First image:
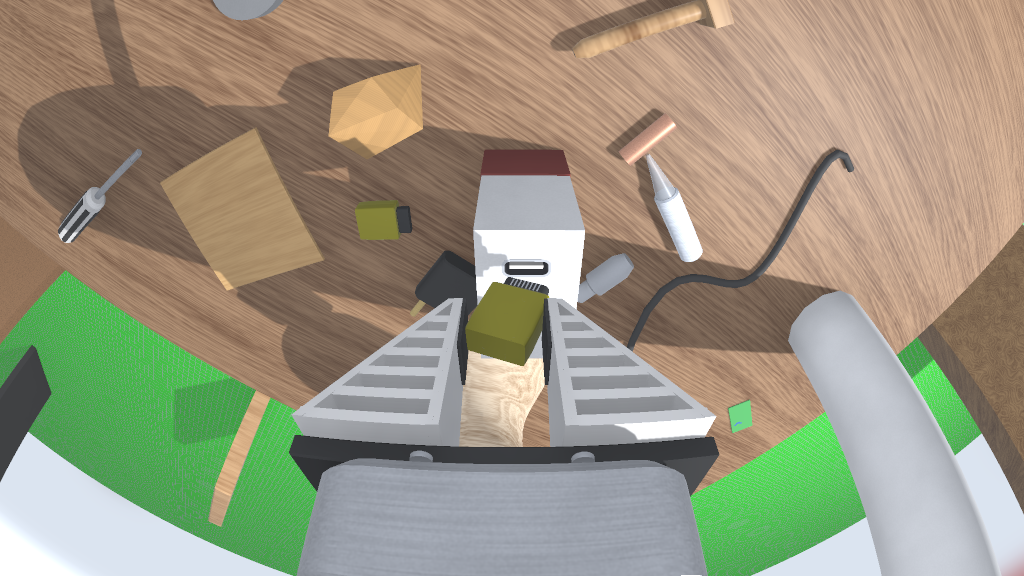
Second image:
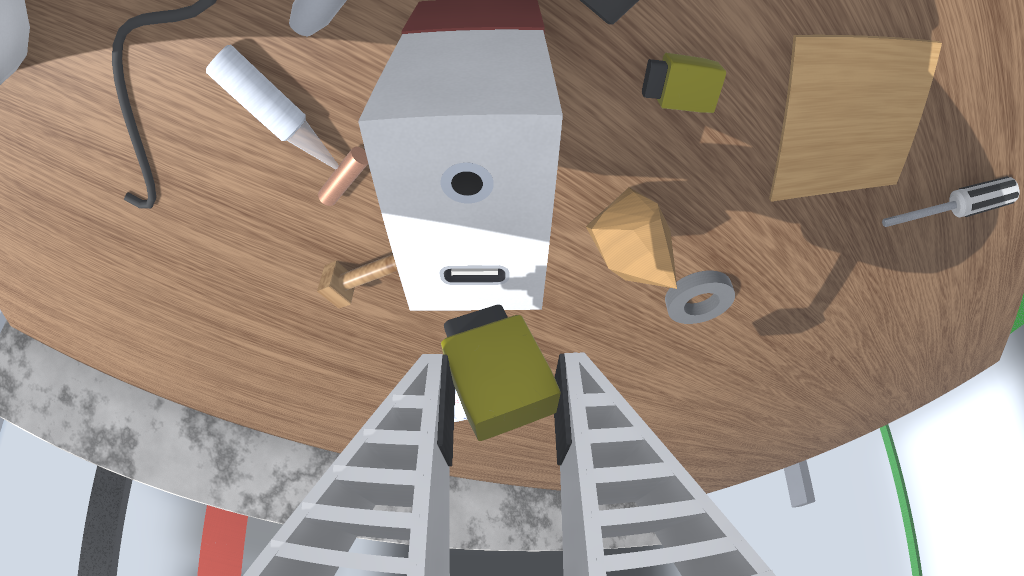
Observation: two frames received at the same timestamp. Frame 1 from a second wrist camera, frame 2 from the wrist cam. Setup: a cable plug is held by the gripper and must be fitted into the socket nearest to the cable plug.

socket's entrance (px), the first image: (526, 268)
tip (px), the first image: (527, 286)
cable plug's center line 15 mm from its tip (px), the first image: (511, 315)
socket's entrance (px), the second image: (474, 275)
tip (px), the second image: (473, 318)
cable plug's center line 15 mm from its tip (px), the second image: (494, 365)
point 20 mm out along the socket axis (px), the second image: (472, 340)
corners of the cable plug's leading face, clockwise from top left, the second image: (442, 321), (502, 302), (502, 315), (445, 333)
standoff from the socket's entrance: 12.7 mm
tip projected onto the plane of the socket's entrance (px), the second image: (474, 278)
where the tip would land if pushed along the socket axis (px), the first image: (526, 265)
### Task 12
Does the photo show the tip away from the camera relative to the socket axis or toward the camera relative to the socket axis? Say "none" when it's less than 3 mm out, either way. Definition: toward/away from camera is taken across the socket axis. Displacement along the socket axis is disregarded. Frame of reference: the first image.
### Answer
none
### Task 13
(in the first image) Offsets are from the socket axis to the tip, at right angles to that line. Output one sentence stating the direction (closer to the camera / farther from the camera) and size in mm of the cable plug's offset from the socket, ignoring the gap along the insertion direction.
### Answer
The cable plug is 1.2 mm closer to the camera.
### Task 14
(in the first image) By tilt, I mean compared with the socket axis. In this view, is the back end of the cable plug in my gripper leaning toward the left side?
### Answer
Yes
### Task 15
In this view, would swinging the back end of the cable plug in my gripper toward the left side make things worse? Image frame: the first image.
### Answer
Yes
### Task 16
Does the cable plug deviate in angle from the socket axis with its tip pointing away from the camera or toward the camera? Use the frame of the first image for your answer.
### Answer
toward
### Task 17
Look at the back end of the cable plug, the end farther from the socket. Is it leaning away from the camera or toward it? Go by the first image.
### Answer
Away
